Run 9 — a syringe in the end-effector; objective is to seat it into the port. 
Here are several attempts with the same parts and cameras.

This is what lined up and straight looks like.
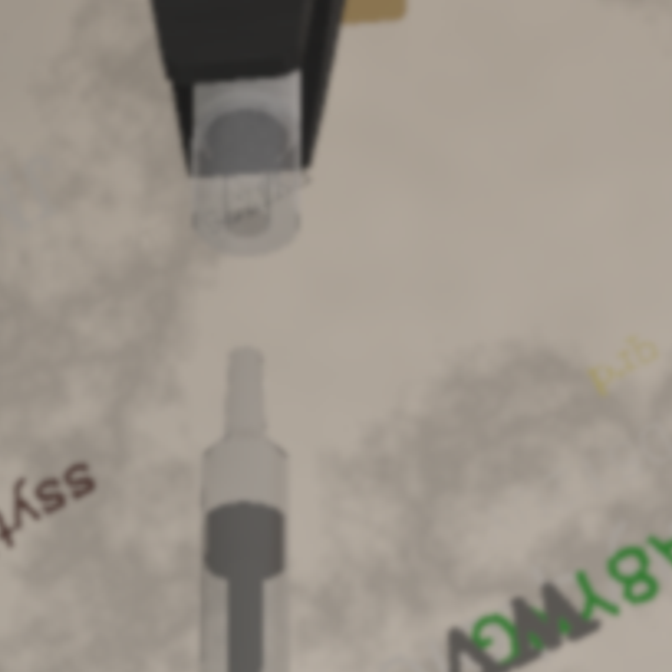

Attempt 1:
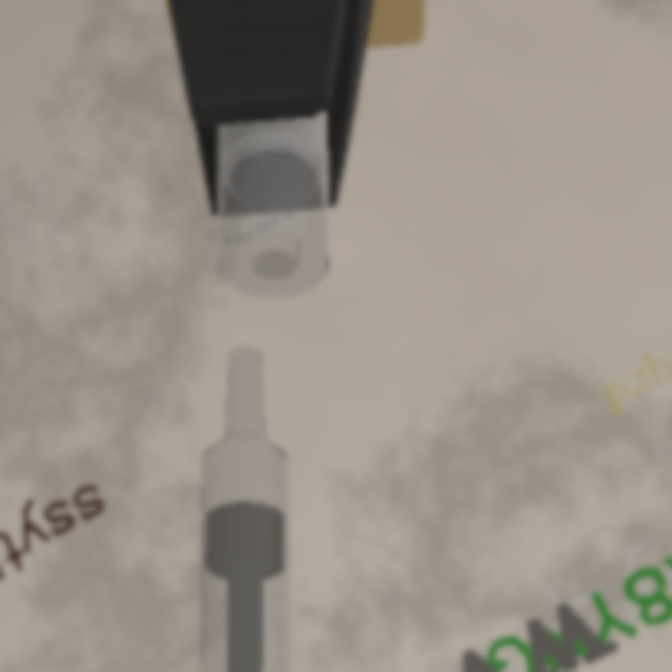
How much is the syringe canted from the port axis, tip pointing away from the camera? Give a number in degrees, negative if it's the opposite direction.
0

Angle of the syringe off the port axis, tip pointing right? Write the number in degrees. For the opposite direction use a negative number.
0

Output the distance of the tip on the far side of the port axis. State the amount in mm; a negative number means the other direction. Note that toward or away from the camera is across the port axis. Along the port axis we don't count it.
2.2

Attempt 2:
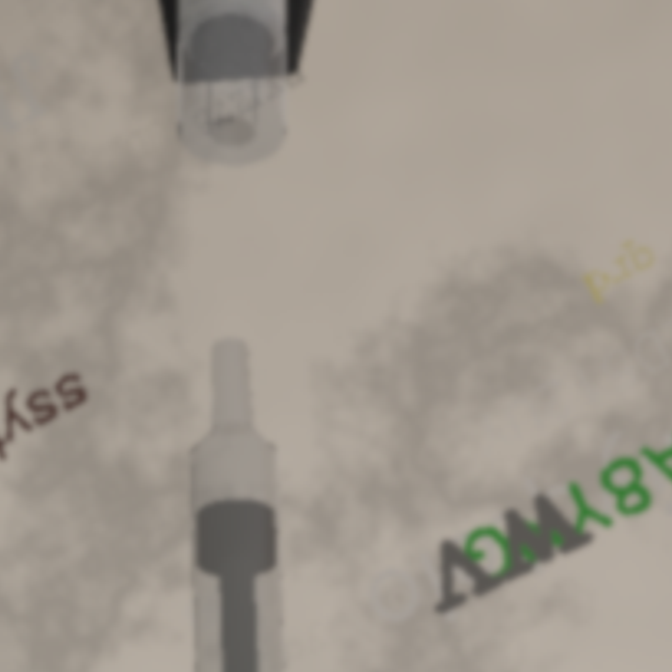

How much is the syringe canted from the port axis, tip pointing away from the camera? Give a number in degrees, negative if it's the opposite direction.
1

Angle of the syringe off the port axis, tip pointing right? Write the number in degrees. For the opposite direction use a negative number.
-2

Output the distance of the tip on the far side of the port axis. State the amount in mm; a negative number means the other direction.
-1.2

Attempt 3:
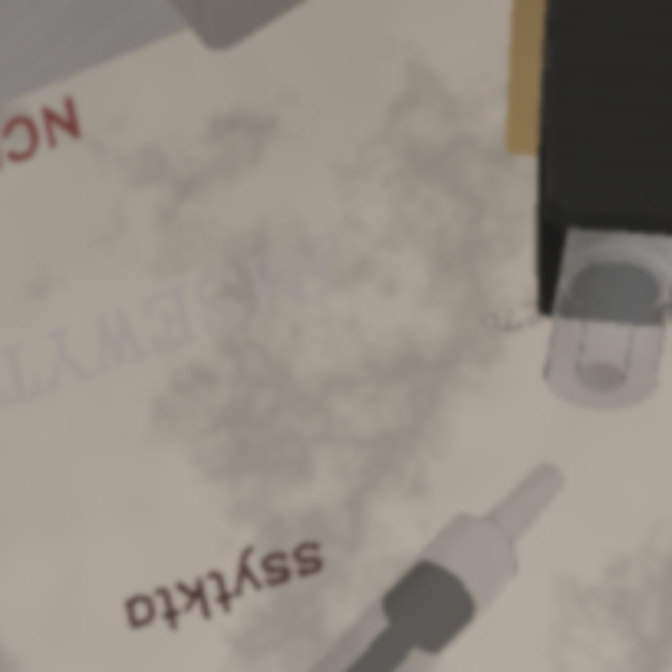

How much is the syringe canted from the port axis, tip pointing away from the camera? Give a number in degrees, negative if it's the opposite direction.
9

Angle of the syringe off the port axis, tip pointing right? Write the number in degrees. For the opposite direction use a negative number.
28

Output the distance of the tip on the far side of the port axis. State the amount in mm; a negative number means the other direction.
9.3

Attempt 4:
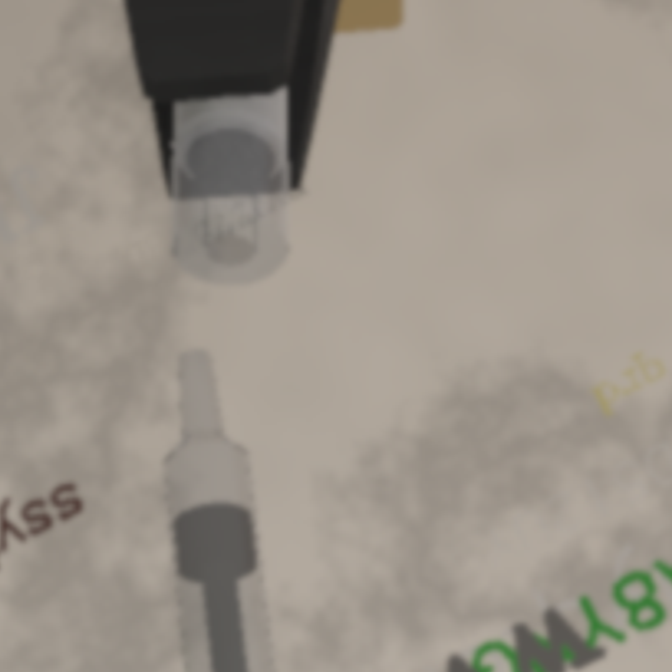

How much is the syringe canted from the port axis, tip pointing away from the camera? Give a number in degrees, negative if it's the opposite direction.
0

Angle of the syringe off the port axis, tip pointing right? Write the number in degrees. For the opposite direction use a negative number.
-7

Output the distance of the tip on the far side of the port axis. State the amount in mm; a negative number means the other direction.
10.1

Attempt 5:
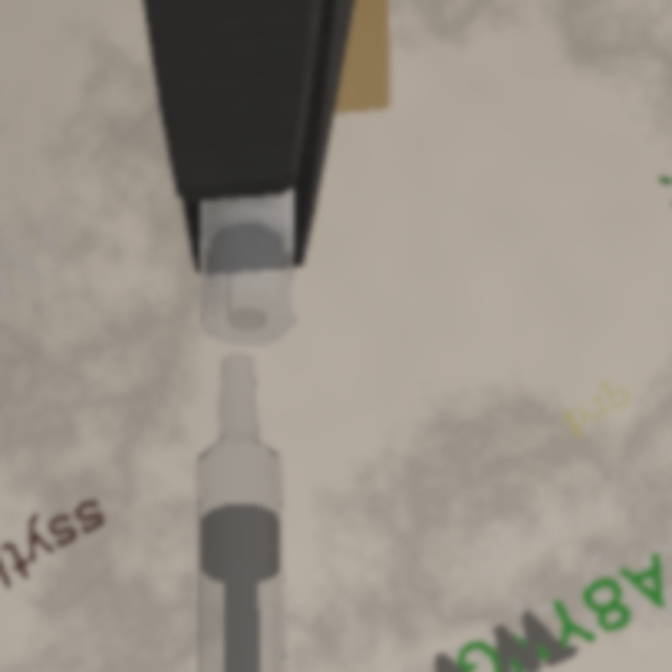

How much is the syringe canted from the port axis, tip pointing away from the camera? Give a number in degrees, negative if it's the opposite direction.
1

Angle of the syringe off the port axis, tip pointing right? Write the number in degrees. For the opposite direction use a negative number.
-1

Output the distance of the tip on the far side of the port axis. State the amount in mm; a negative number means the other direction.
-23.8

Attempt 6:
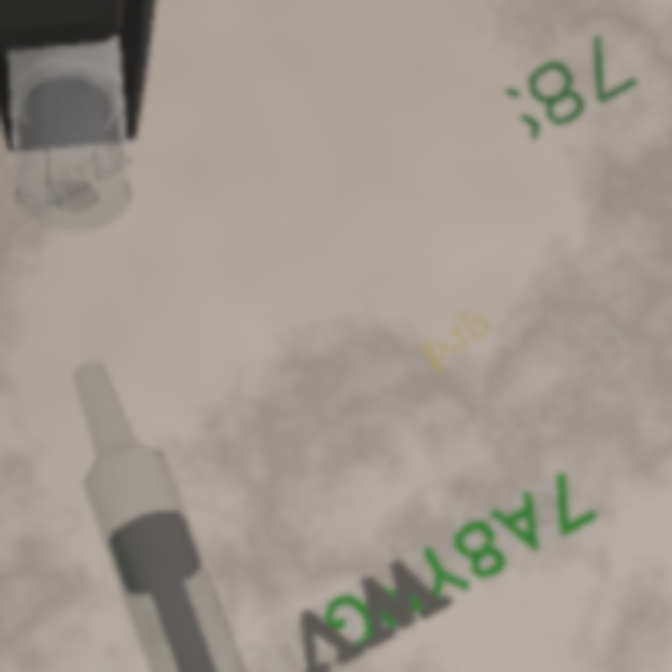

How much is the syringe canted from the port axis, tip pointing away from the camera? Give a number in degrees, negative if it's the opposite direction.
0

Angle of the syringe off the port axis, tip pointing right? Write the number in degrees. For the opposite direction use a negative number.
-15

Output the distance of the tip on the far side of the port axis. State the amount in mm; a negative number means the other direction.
5.1

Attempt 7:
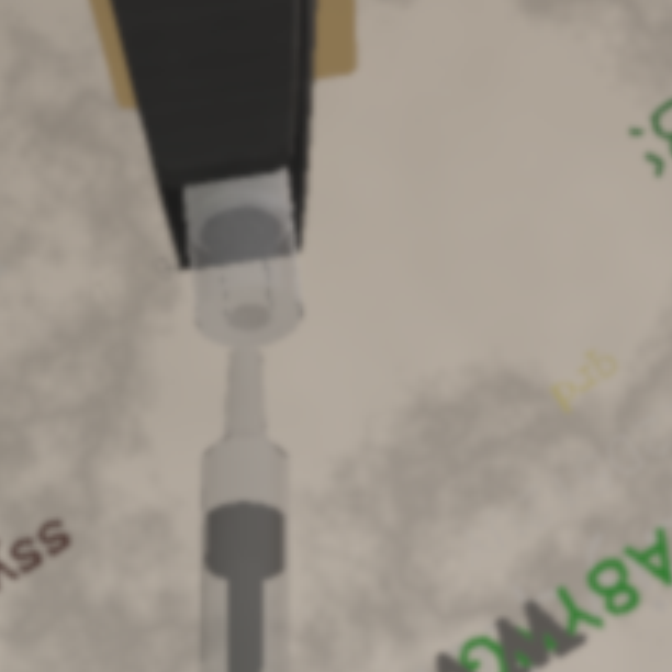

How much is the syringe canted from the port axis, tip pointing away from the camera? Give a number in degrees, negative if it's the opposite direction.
0

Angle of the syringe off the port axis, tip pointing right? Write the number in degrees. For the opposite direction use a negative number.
5

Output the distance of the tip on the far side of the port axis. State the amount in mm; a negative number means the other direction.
-3.8
